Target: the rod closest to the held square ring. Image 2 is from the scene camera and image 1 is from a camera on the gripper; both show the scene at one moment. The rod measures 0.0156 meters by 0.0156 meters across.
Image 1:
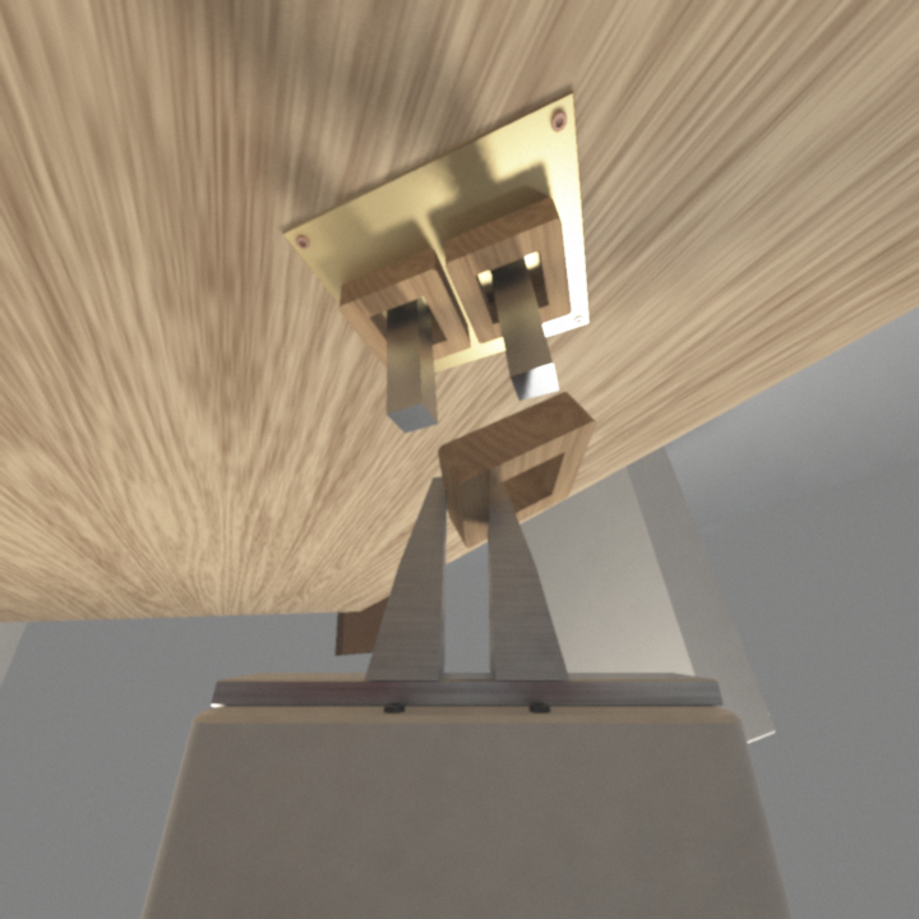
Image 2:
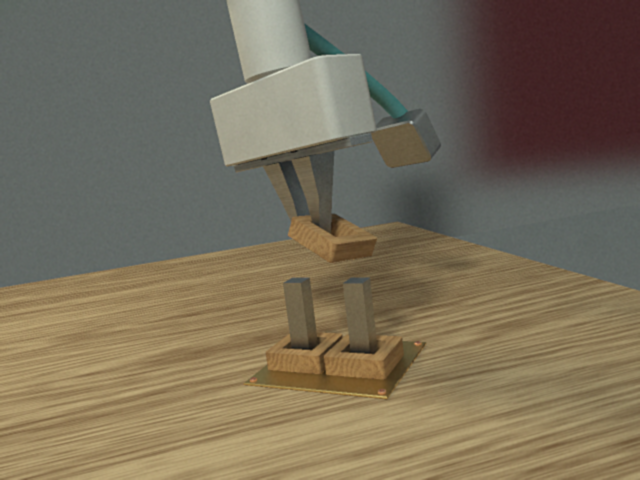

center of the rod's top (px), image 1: (534, 383)
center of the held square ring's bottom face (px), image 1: (502, 460)
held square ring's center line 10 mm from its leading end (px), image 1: (517, 481)
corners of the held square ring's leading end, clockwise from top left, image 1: (436, 446), (568, 389), (547, 470), (449, 519)
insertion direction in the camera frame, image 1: [-0.09, -0.89, 0.45]
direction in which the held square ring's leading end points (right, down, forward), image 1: [-0.47, -0.72, 0.51]
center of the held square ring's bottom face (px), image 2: (330, 245)
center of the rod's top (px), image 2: (356, 280)
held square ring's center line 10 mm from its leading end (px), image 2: (333, 233)
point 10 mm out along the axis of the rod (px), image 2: (355, 267)
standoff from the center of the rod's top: 27.3 mm
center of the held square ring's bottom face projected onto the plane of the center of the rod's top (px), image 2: (334, 281)
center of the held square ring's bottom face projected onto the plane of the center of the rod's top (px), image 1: (492, 399)
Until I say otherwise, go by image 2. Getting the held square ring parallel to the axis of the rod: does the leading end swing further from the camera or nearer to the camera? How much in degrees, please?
11° nearer
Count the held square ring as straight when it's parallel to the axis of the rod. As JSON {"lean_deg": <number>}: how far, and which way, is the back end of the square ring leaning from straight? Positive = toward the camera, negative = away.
{"lean_deg": 11}
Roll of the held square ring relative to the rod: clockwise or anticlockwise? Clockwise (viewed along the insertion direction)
clockwise
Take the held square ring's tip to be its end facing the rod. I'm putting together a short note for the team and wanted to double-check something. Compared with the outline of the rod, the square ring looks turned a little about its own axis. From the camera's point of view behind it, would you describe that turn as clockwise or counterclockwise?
Clockwise
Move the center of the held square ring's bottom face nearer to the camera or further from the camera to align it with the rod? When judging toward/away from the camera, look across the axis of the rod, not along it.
nearer
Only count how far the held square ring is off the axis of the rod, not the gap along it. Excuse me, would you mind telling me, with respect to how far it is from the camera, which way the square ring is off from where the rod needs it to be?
Too far from the camera
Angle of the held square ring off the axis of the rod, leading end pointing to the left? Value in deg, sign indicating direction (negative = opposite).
21
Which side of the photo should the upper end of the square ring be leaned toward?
The left.
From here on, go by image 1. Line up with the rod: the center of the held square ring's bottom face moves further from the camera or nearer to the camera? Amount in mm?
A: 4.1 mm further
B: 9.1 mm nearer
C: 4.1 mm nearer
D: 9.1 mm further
C
